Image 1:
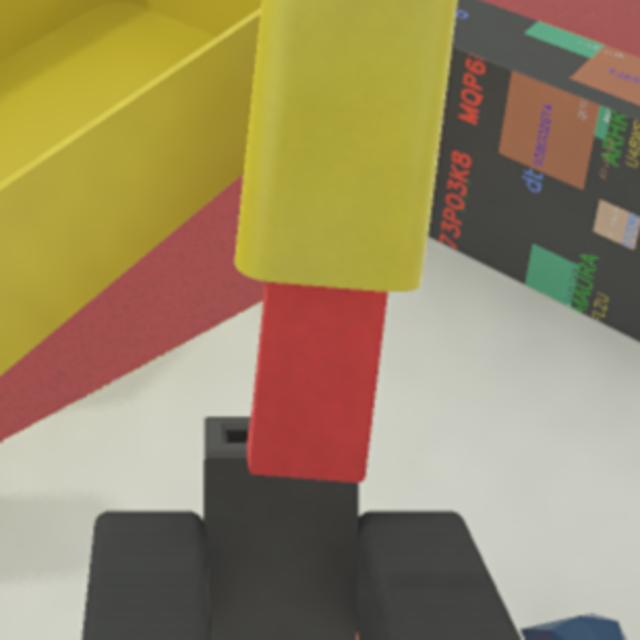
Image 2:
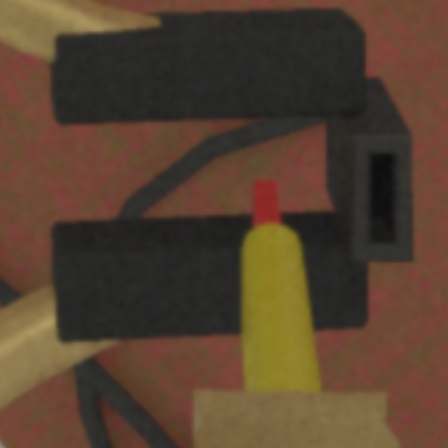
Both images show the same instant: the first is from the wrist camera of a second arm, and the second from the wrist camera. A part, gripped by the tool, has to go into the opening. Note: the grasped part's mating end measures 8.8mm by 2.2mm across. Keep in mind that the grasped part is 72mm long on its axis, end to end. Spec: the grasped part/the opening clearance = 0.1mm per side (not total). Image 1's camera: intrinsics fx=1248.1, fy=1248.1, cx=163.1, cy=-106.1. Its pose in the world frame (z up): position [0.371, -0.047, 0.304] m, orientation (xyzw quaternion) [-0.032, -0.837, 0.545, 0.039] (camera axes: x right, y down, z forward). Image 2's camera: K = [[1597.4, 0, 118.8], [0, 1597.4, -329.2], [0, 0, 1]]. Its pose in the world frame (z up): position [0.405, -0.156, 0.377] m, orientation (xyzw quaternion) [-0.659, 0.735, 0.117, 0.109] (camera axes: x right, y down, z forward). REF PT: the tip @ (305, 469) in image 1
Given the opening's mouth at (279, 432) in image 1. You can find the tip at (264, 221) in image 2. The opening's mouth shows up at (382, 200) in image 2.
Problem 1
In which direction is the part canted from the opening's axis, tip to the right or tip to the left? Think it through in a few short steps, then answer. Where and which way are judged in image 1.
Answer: Tip at (305, 469)
30 mm back along its center line: (348, 88)
If it were straight, that would be at (310, 83)
The difference has a component of 38.0 px to the right
At about 13.89 px/mm, that's 38.0 / 13.89 = 2.7 mm
Its back end leans asin(2.7 / 30) = 5° that way, so its tip points to the left
=> Left
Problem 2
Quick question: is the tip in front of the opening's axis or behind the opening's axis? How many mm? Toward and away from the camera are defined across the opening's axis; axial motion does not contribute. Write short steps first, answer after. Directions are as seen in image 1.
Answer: Image 1: tip at (305, 469), opening at (279, 432)
Image 2: tip at (264, 221), opening at (382, 200)
Let g be the gap along the axis, d the offset away from image 1's camera, and s the offset to the right in image 1
s ≈ 2.1 mm
In image 1 it looks -2.5 mm out along the axis: 0.87 g + 0.5 d - 0.01 s = -2.5
In image 2 it looks -11.4 mm across the axis (right is positive): 0.87 d - 0.49 s = -11.4
Solving: g = 4.0 mm, d = -11.9 mm
=> In front, 11.9 mm
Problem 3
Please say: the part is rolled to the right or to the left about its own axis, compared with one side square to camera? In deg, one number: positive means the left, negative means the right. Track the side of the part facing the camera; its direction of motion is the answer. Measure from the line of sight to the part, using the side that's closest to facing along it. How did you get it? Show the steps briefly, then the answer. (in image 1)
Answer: Across its tip, its midline runs from (250, 465) to (360, 474)
Square to the camera, that would run from (250, 459) to (360, 480)
So it's rolled about 10° to the right
=> -10
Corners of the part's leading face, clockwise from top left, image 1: (249, 457), (357, 466), (362, 482), (251, 473)
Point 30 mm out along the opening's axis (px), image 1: (283, 92)
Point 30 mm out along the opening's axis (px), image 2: (435, 321)
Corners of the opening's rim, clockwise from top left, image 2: (369, 154), (394, 154), (395, 245), (370, 245)
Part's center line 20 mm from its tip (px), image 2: (274, 322)
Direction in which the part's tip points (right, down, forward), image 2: [0.05, -0.09, 1.00]
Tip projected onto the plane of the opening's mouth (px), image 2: (261, 208)
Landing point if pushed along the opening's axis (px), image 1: (304, 519)
